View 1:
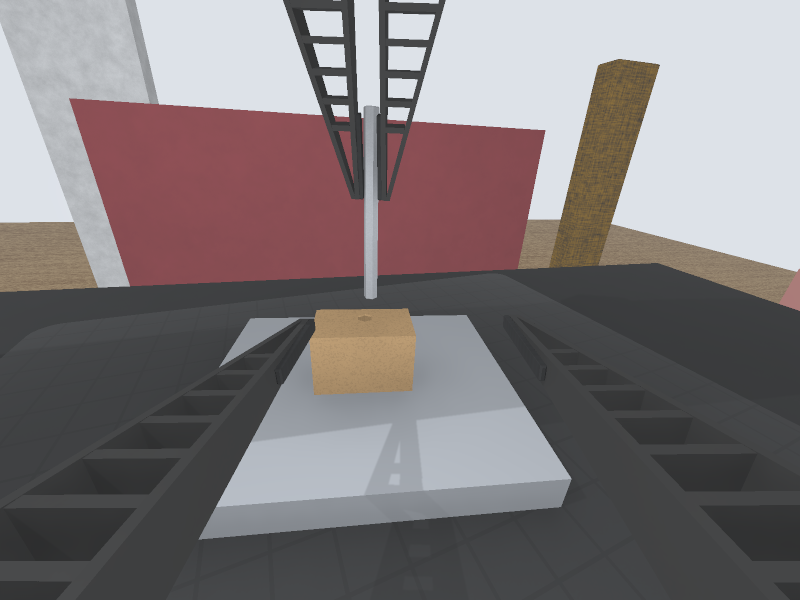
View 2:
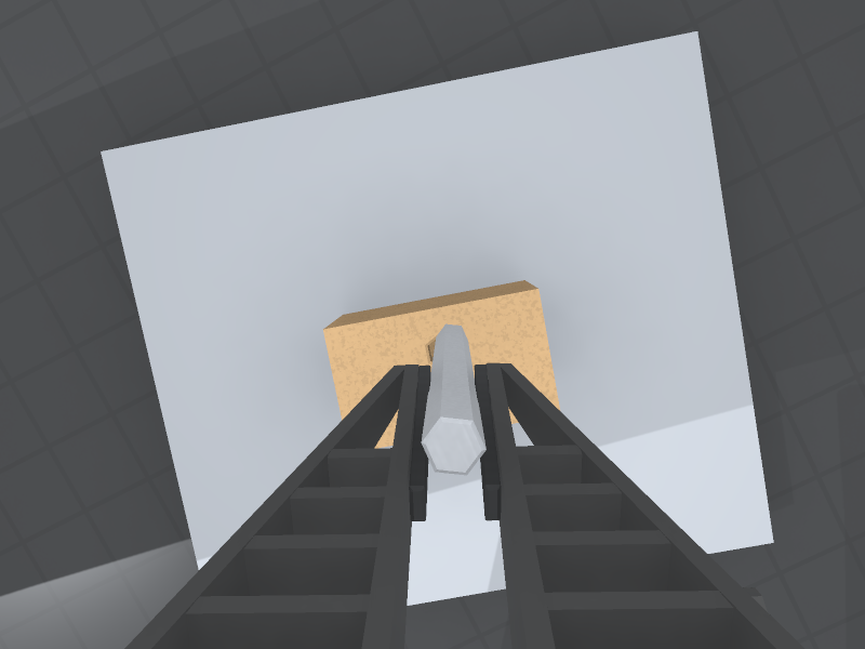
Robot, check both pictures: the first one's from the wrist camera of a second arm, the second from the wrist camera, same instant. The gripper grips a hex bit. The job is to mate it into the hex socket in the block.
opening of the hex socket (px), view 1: (365, 317)
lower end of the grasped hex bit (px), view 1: (370, 297)
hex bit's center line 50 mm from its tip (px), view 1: (371, 190)
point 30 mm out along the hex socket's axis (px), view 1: (364, 259)
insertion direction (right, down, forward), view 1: [-0.04, 0.91, 0.41]
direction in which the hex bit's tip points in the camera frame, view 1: [-0.04, 0.91, 0.41]
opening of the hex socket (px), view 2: (442, 351)
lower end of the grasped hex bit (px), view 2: (452, 338)
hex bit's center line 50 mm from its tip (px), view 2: (452, 385)
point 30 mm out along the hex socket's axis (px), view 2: (440, 376)
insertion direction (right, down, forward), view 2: [0.02, -0.11, 0.99]
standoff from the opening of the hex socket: 9.5 mm
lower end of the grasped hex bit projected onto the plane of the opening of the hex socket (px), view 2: (452, 332)
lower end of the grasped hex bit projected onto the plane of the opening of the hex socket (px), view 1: (370, 314)
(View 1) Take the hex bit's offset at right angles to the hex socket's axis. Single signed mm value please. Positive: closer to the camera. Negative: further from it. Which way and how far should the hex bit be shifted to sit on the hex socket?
3.7
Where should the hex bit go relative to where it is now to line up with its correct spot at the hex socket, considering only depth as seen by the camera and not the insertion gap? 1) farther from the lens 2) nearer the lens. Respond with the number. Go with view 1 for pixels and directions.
2
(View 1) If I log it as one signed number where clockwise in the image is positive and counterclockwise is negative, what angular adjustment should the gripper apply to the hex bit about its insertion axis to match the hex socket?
13°
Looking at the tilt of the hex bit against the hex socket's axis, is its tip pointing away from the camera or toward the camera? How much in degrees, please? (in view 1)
0 degrees
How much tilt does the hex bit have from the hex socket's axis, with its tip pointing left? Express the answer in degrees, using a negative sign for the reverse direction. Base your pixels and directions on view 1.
0
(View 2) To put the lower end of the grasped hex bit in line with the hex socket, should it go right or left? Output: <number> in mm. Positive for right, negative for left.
-2.1
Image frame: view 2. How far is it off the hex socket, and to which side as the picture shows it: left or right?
2.1 mm to the right
